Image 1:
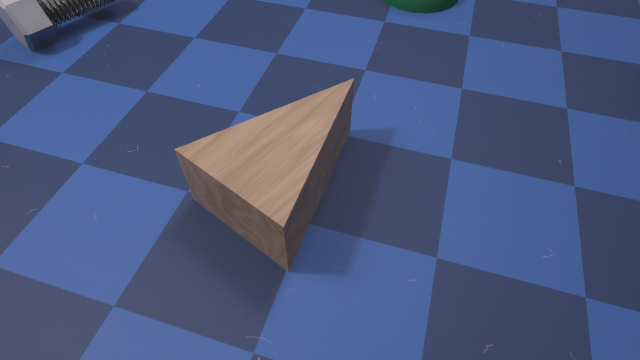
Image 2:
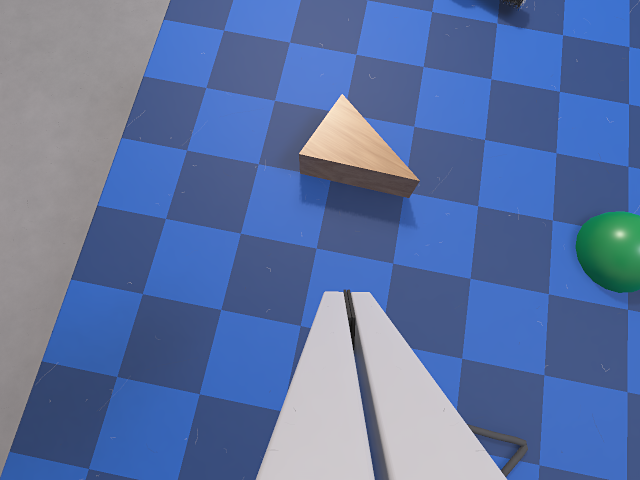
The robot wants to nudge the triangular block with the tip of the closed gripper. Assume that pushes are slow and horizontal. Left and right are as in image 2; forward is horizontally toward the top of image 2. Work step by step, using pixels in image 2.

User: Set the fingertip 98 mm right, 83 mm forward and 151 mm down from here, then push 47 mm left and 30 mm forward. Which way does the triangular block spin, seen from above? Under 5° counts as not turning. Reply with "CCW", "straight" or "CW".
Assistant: Center of mass: (351, 152)
Path: (463, 213) to (395, 173)
The line of the push goes through the center of mass.
That leaves almost no lever to turn it.
Answer: straight
